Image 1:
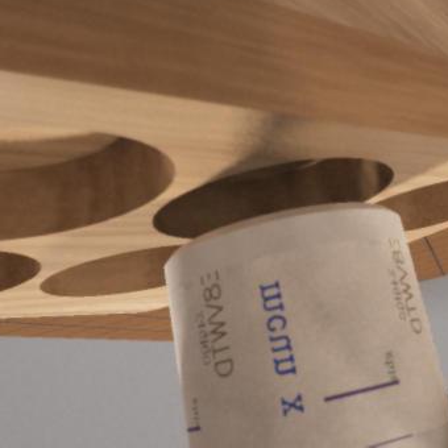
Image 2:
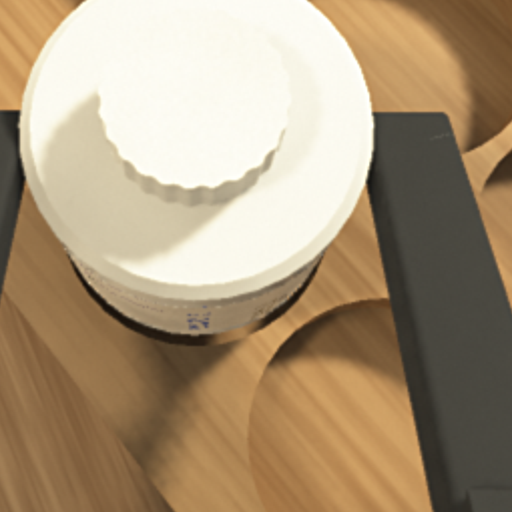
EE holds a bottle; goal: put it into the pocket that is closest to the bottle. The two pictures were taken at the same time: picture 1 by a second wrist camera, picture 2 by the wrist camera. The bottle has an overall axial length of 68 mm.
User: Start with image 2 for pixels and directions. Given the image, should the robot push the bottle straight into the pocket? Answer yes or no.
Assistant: Yes. It's lined up and straight, so slide it straight in.
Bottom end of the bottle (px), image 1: (282, 238)
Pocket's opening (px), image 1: (275, 203)
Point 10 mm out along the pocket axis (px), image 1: (284, 244)
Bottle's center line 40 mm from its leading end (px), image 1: (320, 421)
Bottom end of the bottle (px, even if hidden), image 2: (194, 201)
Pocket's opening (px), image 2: (194, 210)
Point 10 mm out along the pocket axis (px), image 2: (194, 200)
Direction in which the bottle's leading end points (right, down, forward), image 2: [0.06, 0.28, 0.96]
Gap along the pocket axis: 8.5 mm
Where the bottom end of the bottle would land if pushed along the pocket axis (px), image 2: (194, 210)
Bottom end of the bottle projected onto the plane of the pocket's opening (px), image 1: (275, 203)

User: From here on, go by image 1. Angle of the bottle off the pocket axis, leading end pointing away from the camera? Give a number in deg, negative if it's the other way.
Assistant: -0.2
